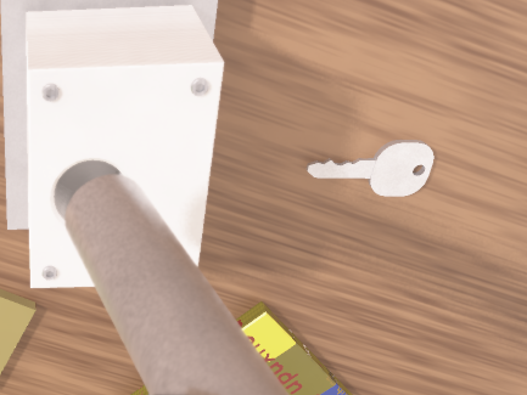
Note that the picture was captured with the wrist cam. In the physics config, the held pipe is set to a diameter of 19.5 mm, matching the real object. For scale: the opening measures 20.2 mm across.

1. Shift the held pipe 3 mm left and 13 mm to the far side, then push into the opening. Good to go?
No. Swing the held pipe's tail end 11° left, pivoting on its tip. Then make that move, and push it straight in.
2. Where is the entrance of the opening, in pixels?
(91, 197)
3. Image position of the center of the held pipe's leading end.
(106, 214)
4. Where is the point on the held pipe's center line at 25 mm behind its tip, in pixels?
(138, 268)
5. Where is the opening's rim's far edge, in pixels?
(96, 229)
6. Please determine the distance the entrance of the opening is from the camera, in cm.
24.6 cm
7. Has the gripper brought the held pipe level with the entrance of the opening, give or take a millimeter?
no
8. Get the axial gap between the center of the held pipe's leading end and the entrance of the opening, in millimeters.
36 mm
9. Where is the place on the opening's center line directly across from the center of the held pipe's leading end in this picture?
(101, 265)
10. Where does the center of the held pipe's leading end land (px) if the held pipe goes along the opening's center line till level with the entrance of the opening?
(94, 150)
